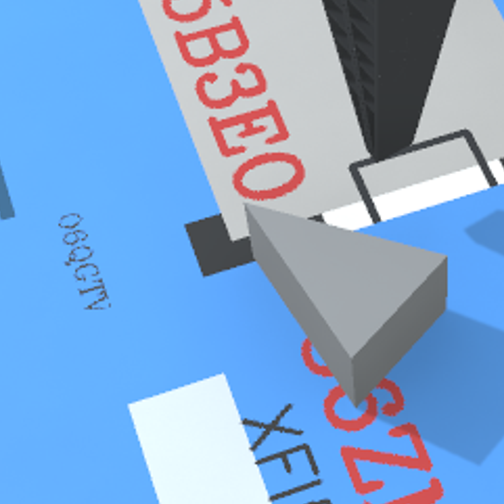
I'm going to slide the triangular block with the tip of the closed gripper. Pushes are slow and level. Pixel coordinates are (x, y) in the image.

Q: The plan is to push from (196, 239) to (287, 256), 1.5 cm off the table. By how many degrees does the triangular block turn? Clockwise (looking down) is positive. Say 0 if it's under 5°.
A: 22
